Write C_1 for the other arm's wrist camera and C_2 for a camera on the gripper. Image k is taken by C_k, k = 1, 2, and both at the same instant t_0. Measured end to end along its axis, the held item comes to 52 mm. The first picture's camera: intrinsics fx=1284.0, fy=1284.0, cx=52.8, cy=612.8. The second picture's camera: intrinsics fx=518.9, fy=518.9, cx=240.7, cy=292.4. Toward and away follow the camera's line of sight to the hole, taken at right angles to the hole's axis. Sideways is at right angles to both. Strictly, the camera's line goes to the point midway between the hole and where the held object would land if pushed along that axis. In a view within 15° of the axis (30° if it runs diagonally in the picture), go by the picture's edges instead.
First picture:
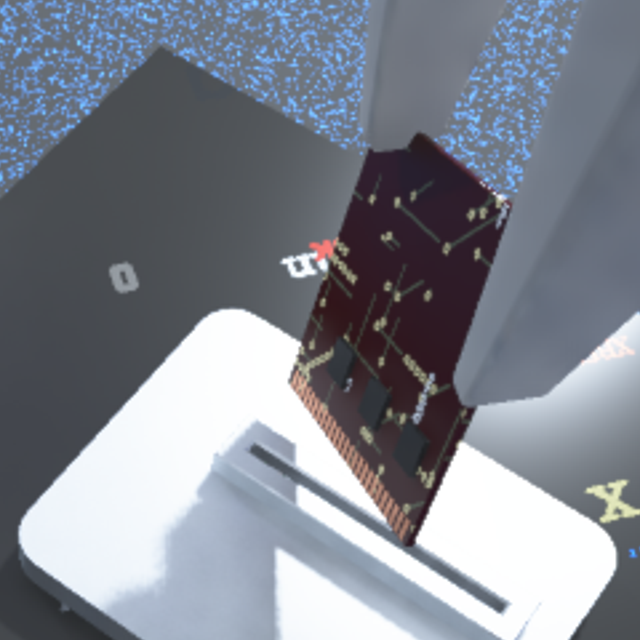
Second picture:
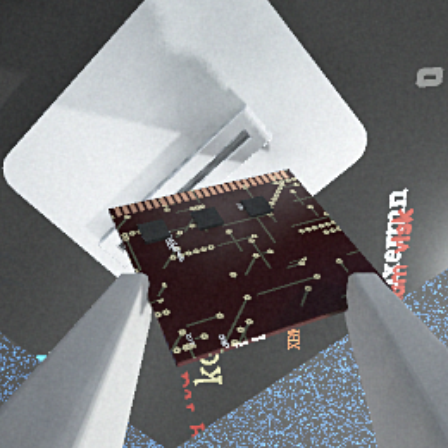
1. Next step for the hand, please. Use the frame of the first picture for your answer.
Swing the held item's rear end 30° closer to the camera, pivoting on its leading end. Roll it 42° counterclockwise, as seen from its rear end. Move the held item 0.0094 m right and 0.0030 m closer to the camera. Then slide it straight in.
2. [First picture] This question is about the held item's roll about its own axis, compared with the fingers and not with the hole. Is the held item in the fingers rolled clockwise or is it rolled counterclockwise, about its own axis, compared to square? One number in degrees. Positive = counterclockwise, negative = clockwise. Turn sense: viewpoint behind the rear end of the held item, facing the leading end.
-4
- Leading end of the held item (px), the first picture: [344, 458]
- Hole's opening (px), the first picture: [374, 524]
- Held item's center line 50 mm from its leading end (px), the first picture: [456, 175]
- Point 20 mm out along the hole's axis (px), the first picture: [403, 465]
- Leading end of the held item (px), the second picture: [203, 189]
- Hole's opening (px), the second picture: [180, 195]
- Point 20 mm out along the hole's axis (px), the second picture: [172, 222]
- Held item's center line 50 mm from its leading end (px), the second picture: [290, 321]
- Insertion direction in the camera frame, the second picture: [0.00, -0.53, 0.85]
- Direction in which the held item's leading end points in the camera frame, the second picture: [-0.42, -0.69, 0.59]
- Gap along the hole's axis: 0.0112 m
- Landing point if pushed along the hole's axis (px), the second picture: [206, 175]
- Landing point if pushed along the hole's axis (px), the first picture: [331, 491]
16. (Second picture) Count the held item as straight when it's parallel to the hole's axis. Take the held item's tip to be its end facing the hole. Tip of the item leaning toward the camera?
Yes
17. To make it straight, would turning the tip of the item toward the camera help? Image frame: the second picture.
No
